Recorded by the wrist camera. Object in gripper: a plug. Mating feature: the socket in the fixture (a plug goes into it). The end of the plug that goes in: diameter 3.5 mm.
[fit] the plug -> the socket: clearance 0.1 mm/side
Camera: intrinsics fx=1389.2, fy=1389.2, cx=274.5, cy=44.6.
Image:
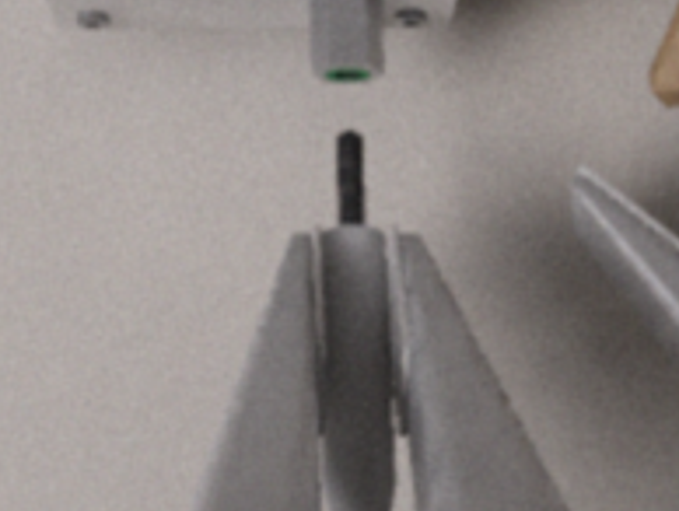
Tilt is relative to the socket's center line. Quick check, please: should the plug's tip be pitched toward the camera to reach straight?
Yes
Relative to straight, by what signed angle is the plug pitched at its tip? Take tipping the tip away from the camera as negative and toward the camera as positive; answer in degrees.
-10°
